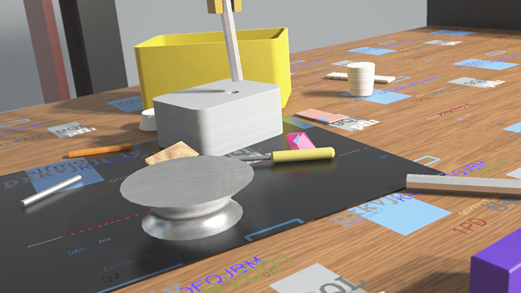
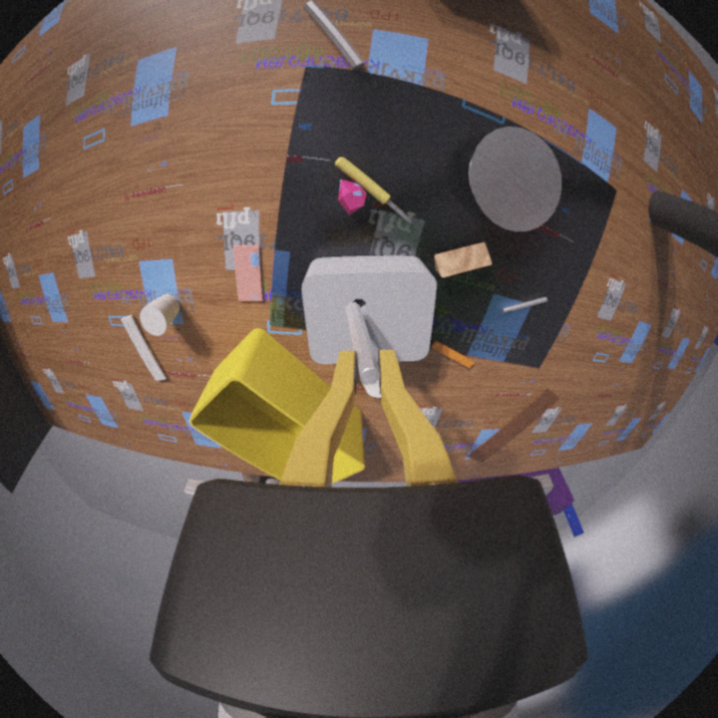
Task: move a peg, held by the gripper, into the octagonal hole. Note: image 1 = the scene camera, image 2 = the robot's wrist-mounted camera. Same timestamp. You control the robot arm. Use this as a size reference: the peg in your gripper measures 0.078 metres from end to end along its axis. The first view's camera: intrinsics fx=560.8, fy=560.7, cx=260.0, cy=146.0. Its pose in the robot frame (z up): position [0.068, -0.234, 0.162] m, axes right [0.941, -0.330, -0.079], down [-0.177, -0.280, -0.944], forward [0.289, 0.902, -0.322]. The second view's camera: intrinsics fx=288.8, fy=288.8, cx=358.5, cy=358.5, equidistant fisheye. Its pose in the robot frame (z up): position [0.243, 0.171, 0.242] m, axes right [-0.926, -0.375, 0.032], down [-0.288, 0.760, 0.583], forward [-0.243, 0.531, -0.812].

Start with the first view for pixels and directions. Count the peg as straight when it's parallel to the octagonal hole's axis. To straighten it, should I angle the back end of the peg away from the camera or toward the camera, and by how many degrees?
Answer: Away from the camera, 4 degrees

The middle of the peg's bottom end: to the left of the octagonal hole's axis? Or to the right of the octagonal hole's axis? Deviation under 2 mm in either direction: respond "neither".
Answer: right

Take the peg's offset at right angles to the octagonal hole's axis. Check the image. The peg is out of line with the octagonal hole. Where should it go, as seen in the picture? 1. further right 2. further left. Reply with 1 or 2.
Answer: 2

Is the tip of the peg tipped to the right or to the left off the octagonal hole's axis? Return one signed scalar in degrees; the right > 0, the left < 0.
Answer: 4

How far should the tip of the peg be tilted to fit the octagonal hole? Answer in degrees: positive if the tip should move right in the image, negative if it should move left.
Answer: -4°
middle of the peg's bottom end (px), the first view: (237, 80)
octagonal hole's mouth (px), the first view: (233, 92)
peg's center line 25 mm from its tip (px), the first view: (233, 53)
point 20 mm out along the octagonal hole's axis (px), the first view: (231, 70)
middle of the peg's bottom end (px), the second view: (352, 309)
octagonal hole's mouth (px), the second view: (359, 305)
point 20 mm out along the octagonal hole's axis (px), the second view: (359, 317)
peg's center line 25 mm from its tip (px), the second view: (357, 325)
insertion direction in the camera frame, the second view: [-0.03, -0.58, 0.81]
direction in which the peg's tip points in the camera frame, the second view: [-0.13, -0.57, 0.81]
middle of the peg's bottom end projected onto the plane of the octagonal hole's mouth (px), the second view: (352, 302)
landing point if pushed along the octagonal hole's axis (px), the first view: (238, 91)
